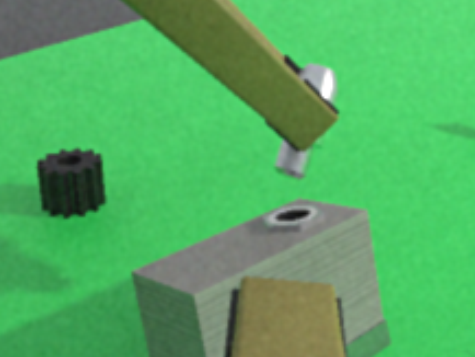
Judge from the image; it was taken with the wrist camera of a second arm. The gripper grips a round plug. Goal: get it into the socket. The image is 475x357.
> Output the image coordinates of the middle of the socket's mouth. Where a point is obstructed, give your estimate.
(292, 215)

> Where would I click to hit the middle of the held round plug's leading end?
(288, 176)

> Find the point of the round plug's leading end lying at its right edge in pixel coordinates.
(300, 180)

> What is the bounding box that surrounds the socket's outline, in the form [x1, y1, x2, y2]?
[274, 209, 310, 221]

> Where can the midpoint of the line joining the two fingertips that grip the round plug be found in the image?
(306, 115)

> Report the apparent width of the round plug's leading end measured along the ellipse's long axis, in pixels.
24

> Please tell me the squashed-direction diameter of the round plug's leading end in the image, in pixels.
3

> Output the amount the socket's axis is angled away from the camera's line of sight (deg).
71.7

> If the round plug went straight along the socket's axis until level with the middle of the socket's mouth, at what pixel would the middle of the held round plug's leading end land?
(293, 203)

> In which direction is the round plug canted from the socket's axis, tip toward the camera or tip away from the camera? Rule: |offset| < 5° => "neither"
toward

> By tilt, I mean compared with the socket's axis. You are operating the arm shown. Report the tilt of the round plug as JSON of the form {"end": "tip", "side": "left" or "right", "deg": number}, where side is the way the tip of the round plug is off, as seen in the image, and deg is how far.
{"end": "tip", "side": "left", "deg": 26.0}

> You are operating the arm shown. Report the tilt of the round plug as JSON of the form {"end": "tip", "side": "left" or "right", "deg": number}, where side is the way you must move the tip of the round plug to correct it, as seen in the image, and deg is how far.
{"end": "tip", "side": "right", "deg": 26.0}

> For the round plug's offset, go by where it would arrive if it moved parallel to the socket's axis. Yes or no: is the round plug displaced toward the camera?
No
